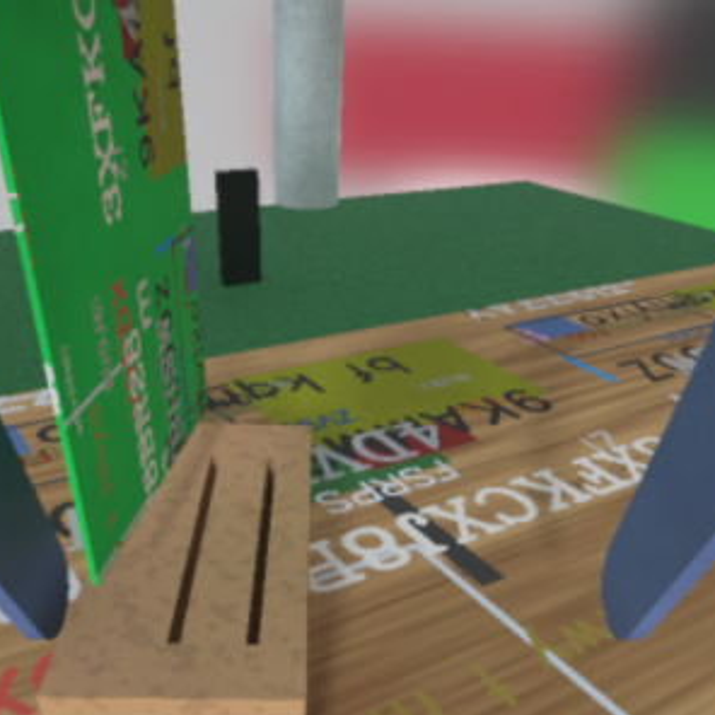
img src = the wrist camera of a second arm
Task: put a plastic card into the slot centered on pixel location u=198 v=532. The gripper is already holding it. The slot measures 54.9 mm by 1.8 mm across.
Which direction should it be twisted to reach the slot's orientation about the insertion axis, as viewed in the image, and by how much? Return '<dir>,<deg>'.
counterclockwise,8.2
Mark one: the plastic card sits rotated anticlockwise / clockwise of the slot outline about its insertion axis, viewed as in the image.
clockwise
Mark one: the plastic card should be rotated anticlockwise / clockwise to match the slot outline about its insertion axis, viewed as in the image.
anticlockwise
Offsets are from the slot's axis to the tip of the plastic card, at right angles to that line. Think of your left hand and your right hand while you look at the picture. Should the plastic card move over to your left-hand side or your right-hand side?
It should move over to the right-hand side.
